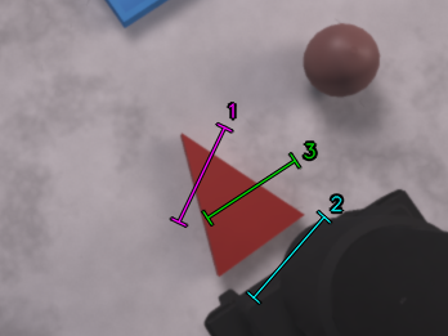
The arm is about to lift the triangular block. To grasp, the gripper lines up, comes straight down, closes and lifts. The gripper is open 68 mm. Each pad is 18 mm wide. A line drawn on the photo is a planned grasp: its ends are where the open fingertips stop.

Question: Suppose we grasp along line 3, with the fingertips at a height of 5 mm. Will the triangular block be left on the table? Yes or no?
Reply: Yes
